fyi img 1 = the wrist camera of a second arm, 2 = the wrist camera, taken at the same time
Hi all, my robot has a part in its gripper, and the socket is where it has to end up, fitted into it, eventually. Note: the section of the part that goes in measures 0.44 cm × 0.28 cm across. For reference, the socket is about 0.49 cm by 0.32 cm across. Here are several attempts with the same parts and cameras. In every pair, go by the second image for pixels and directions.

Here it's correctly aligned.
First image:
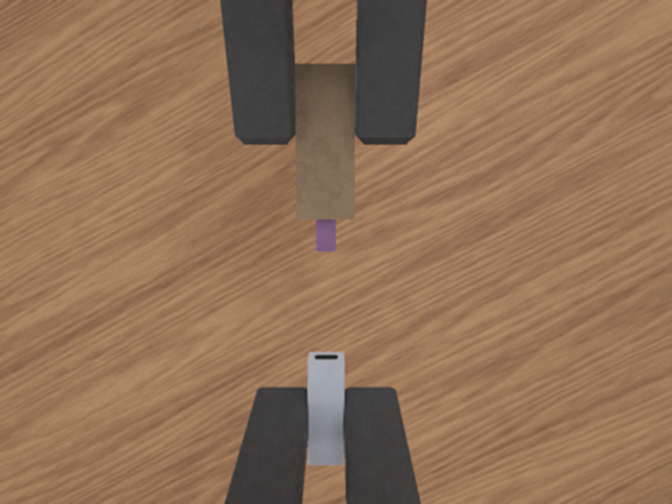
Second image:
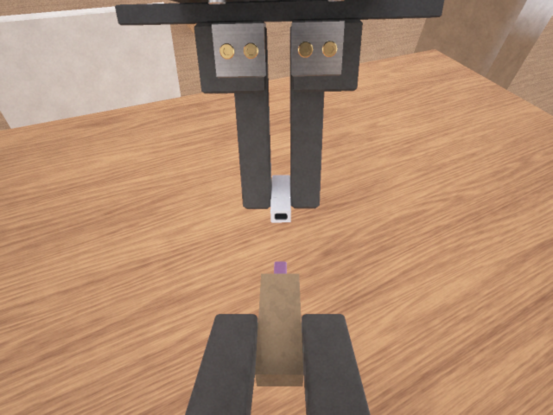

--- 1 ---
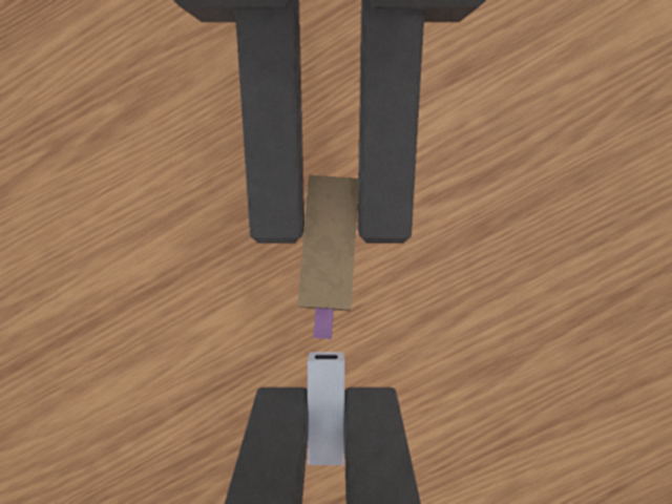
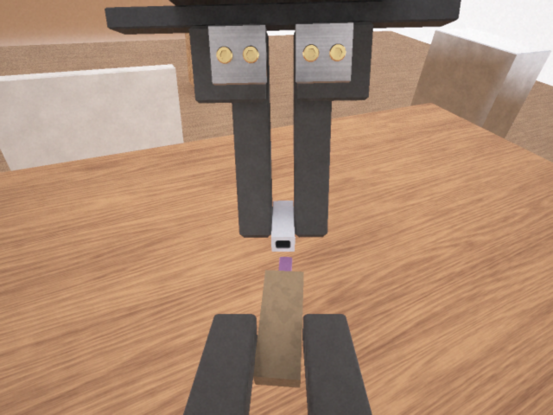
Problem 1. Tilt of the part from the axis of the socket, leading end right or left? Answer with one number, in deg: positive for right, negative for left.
+4

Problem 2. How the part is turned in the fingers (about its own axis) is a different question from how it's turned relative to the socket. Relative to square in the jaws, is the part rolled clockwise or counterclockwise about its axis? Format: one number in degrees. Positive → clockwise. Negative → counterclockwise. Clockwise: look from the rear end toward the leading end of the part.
-1

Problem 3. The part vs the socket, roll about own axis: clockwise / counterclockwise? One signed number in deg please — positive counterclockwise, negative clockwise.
0

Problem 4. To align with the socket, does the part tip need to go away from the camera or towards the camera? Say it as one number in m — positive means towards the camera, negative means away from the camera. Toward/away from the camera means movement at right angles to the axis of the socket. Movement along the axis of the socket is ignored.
+0.0038

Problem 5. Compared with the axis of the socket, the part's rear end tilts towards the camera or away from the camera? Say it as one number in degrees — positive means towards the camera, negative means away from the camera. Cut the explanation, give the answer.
-16
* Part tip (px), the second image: (286, 258)
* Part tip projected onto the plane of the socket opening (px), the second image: (286, 252)

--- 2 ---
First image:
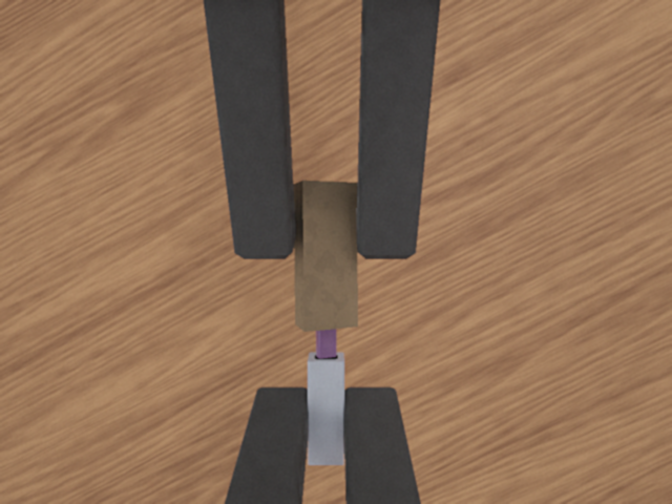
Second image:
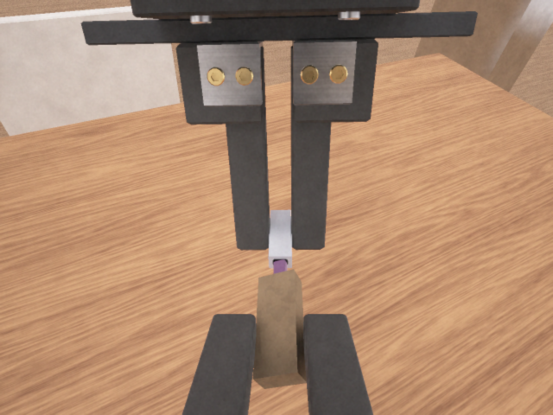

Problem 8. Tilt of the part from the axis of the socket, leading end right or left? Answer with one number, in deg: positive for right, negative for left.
0

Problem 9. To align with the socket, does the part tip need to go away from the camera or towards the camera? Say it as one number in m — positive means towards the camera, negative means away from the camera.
0.0000

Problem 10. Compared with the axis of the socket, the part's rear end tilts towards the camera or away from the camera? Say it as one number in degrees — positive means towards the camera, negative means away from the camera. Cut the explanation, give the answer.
-1
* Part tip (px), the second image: (280, 262)
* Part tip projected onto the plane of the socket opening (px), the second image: (280, 262)

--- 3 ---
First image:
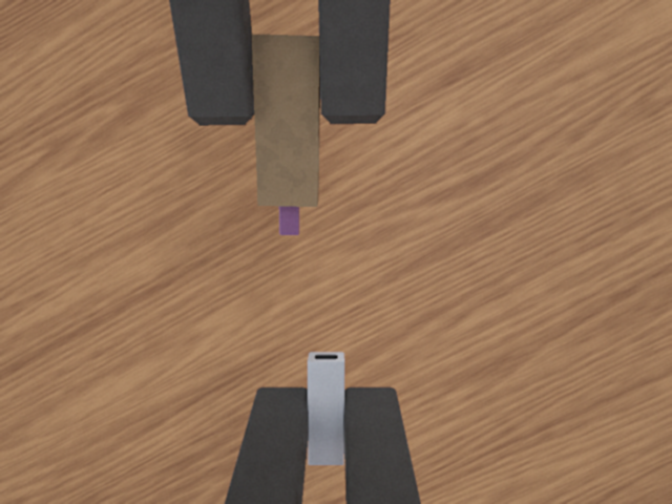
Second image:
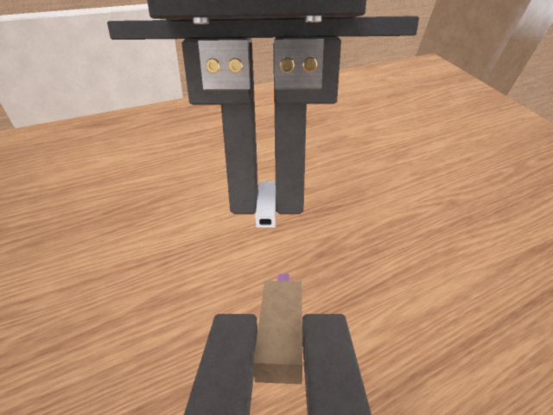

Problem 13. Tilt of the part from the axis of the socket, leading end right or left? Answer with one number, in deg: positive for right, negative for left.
+2

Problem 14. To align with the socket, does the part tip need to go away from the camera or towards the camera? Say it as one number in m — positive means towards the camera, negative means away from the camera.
-0.0004

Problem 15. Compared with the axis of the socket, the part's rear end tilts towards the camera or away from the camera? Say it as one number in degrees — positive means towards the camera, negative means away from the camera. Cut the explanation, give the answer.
+14
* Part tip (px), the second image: (283, 276)
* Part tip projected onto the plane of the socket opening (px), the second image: (284, 222)
